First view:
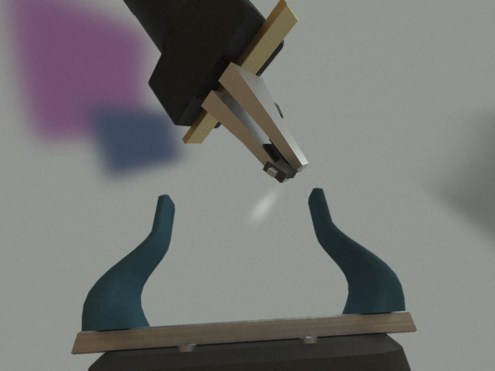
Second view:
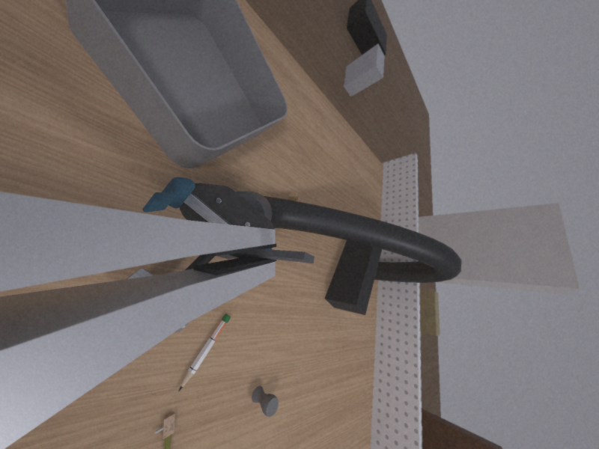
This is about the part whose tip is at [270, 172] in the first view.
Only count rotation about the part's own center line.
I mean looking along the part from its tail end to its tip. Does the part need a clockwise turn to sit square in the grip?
No
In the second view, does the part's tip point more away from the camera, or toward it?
Away
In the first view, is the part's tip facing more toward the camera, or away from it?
Toward
